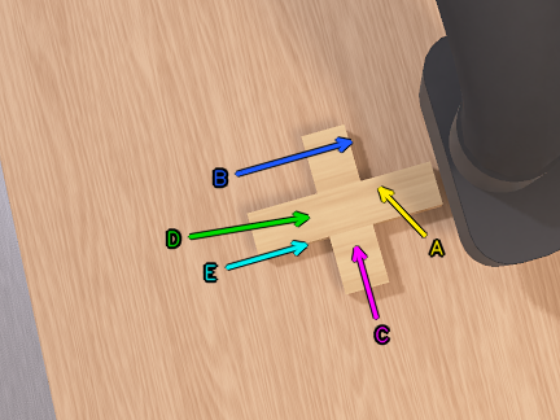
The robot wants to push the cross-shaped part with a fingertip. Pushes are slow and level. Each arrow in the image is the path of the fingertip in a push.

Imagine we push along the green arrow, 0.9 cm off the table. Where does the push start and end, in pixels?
From [190, 236] to [306, 217]

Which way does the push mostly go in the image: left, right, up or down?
right

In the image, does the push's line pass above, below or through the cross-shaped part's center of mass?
Through it

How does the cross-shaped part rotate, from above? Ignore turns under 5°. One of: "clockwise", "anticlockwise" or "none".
none
